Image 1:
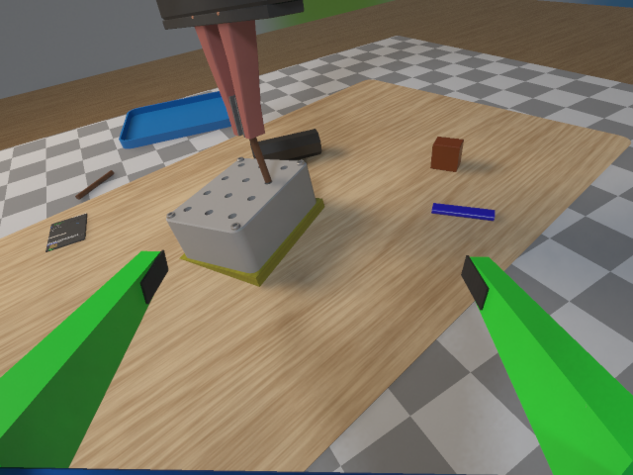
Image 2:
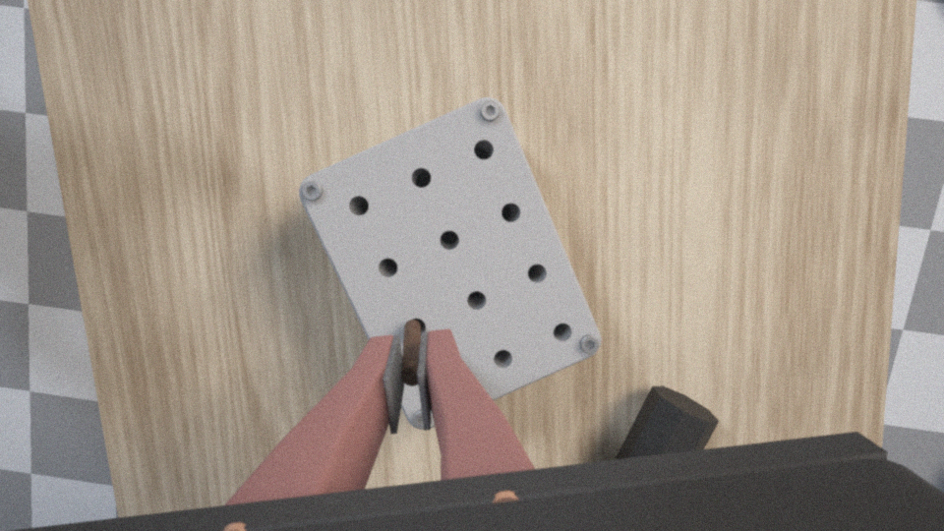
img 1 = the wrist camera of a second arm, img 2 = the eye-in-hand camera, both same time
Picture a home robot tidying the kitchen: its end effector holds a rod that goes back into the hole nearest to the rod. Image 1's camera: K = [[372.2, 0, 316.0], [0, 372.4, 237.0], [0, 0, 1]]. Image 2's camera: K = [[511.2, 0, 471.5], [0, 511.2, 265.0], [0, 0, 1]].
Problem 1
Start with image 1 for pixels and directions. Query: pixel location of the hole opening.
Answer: (268, 182)
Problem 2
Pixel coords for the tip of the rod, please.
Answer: (268, 181)
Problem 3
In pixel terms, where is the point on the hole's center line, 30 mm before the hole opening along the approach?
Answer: (257, 148)
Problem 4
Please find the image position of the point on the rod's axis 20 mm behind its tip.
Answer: (260, 158)
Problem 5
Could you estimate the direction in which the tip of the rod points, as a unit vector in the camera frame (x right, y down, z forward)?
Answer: [0.25, 0.80, 0.55]
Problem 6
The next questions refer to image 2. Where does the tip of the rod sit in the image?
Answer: (412, 327)
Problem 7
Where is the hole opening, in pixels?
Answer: (416, 327)
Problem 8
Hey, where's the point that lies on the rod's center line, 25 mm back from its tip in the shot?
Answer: (412, 345)
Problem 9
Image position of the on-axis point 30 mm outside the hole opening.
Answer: (410, 350)
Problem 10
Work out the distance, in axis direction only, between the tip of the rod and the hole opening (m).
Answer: 0.0014
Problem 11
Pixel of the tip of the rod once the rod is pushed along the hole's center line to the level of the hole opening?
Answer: (412, 326)
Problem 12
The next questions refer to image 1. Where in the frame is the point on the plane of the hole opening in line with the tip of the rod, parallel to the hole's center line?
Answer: (268, 182)
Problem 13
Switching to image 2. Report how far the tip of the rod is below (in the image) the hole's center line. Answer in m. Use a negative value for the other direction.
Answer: -0.0005
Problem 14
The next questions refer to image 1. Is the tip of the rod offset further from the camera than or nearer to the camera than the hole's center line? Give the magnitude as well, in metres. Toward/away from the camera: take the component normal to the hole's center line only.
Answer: 0.0014 m nearer
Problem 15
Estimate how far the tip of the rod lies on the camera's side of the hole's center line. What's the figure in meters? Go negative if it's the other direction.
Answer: 0.0014
